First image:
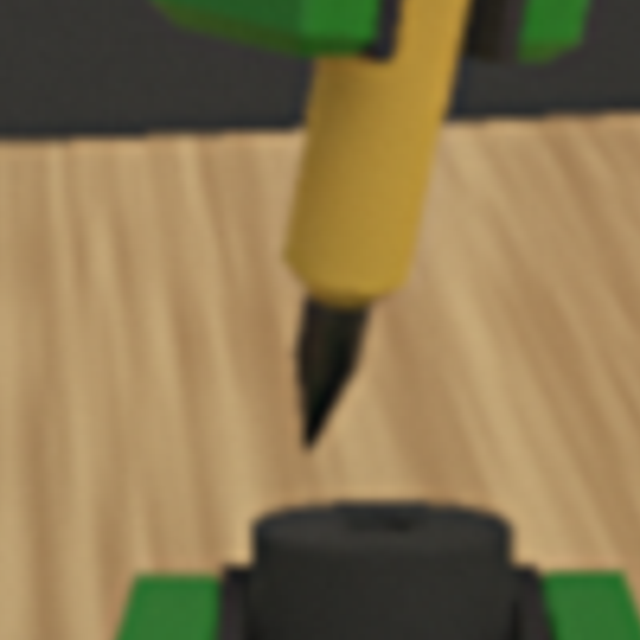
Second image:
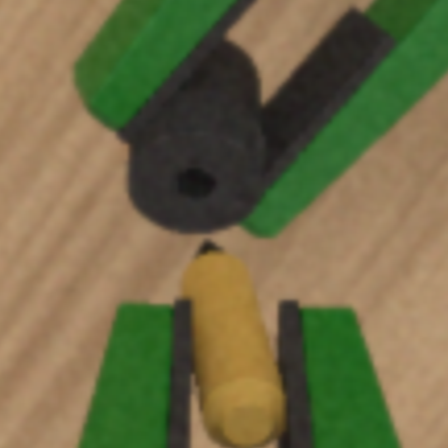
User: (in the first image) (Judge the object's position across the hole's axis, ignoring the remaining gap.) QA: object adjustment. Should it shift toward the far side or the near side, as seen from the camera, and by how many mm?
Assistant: Near side, 2.9 mm

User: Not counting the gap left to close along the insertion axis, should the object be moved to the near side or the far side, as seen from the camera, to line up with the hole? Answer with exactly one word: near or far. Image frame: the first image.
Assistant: near

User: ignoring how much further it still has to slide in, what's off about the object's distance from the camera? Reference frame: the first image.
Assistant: it's too far

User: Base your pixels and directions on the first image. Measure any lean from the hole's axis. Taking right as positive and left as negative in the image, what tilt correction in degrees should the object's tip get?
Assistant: 10°

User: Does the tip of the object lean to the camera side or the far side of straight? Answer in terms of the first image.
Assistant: It leans to the far side, by 18°.

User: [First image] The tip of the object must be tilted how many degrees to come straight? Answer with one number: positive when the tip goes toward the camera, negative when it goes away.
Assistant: +18°

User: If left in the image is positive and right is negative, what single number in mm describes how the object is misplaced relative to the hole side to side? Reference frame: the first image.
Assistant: +5.3 mm

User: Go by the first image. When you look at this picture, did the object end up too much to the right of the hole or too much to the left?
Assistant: left
